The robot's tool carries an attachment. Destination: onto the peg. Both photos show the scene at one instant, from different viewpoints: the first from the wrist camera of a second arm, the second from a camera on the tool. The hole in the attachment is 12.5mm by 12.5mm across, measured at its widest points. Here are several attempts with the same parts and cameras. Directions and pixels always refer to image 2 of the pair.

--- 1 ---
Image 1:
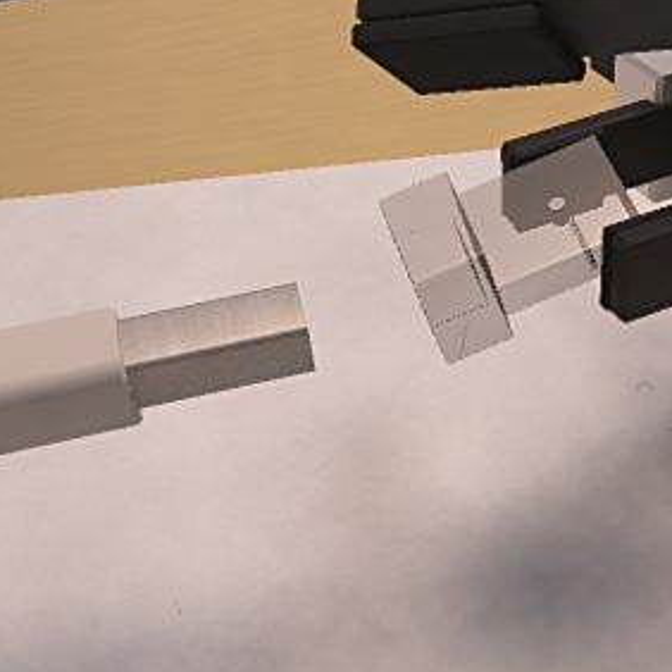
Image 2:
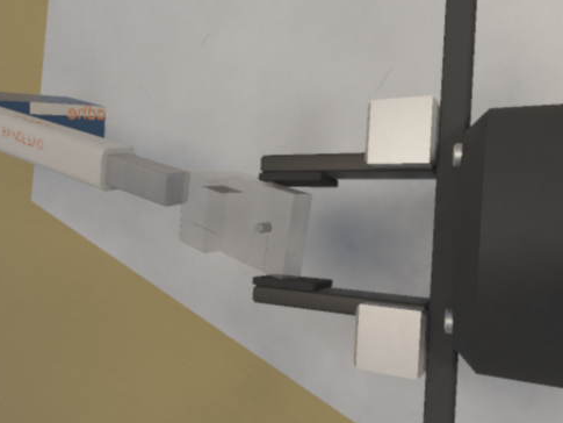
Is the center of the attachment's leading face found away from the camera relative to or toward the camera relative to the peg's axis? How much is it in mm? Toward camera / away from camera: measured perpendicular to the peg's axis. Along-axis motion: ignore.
4.6 mm toward
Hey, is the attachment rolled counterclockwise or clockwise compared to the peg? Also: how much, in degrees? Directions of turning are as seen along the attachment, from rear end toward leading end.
1° clockwise
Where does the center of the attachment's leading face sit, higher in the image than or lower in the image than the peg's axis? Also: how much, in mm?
1.4 mm lower
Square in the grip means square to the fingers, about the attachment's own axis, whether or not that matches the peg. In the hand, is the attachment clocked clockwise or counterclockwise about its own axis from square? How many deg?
9° counterclockwise
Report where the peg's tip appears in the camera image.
[177, 189]
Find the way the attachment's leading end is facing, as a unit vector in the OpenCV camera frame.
[-0.71, -0.27, 0.65]
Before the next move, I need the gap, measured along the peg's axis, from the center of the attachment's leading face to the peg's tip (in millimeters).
19.2

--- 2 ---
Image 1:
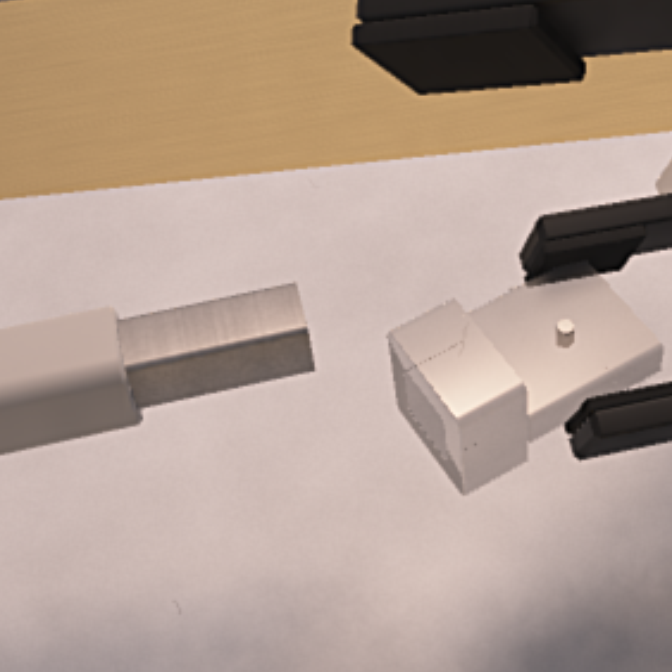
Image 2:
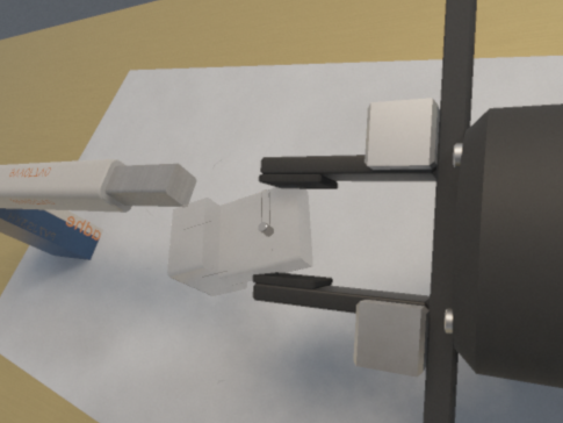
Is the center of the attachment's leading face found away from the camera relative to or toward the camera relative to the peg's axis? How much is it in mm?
9.9 mm toward
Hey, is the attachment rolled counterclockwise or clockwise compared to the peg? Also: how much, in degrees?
2° counterclockwise
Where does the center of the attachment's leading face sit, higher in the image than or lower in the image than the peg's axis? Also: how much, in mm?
21.9 mm lower
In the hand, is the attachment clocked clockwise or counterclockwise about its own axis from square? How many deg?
21° clockwise
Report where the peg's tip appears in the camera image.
[182, 185]
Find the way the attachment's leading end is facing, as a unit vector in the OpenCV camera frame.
[-0.88, 0.24, 0.41]
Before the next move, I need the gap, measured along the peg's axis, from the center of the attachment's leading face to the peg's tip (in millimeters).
15.4

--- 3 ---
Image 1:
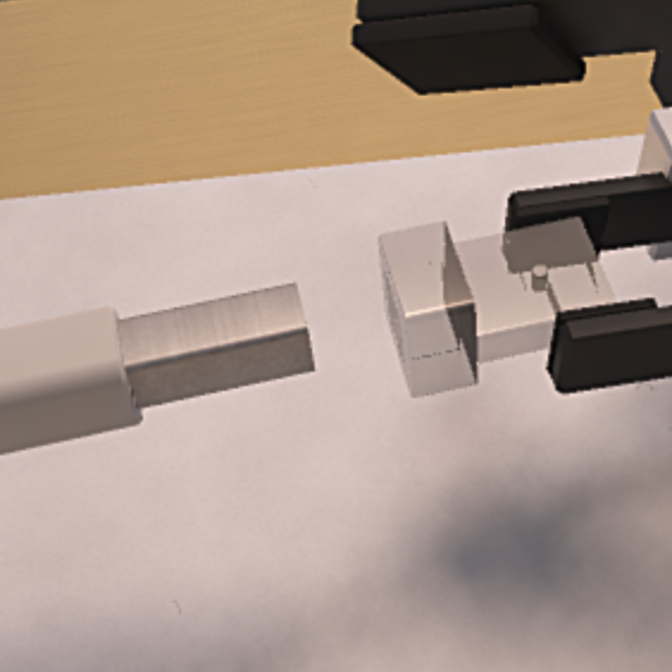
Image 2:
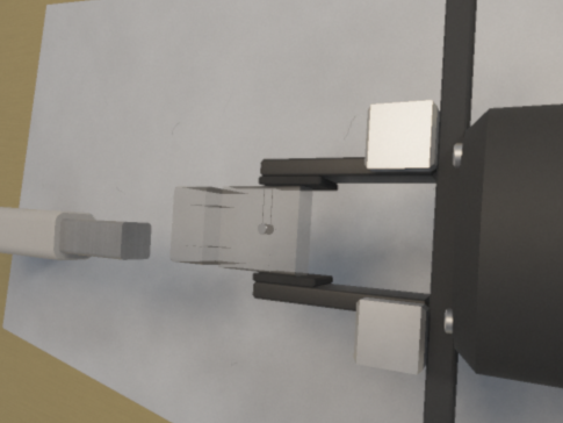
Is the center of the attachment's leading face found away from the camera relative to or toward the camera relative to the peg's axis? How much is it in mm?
9.1 mm away
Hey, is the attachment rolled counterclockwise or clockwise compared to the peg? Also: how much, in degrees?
1° clockwise
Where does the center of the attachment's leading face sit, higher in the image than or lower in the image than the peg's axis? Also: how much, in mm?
6.0 mm higher
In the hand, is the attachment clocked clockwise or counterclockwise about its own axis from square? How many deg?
0°
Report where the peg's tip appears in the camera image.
[136, 240]
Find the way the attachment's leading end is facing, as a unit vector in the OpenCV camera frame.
[-0.86, -0.04, 0.51]
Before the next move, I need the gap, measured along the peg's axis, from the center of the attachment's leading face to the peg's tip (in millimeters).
16.4

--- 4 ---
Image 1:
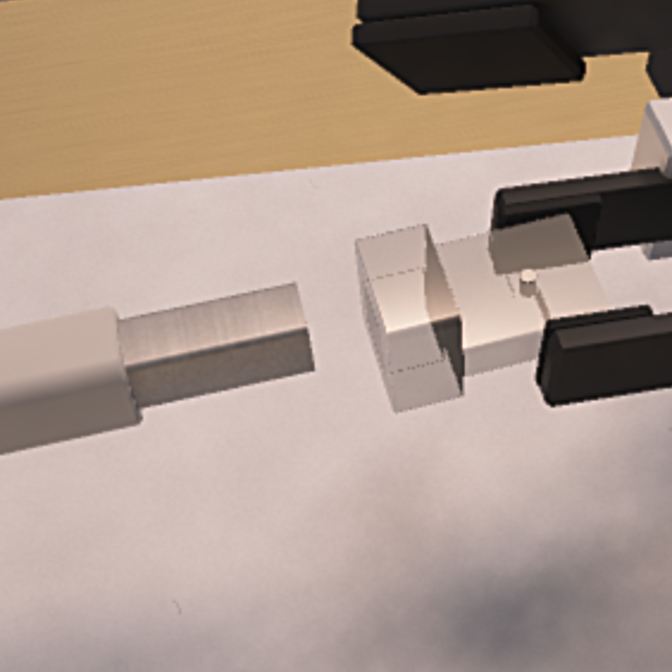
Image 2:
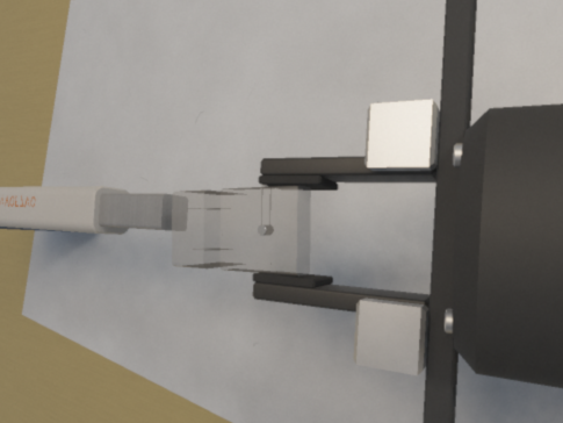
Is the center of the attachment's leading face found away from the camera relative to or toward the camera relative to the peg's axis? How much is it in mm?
1.6 mm toward
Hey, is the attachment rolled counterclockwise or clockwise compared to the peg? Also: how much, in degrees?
3° counterclockwise
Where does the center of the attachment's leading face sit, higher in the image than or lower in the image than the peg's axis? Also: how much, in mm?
4.7 mm lower
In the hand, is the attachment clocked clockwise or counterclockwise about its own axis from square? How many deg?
3° counterclockwise
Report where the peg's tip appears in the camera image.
[175, 213]
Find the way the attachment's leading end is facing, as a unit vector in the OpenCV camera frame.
[-0.86, -0.01, 0.51]
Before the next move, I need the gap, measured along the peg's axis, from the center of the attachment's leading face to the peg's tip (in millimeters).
11.1

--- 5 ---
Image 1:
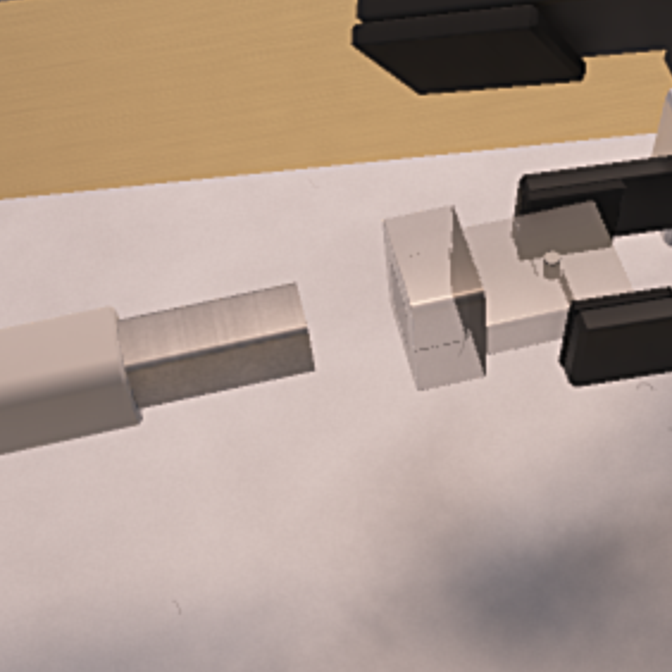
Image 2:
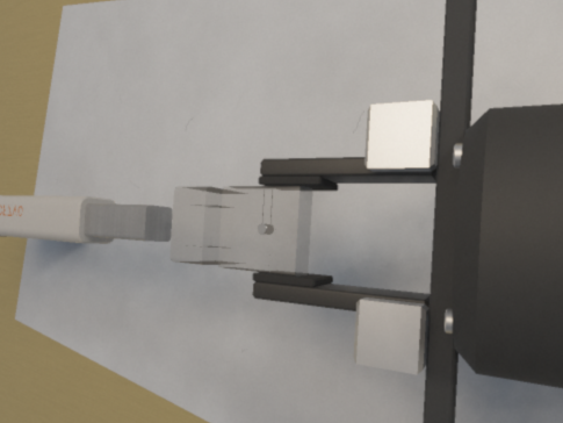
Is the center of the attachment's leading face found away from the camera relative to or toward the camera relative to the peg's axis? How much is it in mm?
0.0 mm
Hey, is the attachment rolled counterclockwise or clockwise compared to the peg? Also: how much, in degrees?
0°
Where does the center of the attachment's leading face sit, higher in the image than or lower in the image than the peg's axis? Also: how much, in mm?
0.0 mm
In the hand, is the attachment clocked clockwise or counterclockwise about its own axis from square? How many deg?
0°
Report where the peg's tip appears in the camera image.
[158, 223]
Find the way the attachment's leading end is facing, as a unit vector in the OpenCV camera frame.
[-0.86, -0.04, 0.51]
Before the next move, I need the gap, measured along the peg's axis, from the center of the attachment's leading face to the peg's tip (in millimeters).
16.6
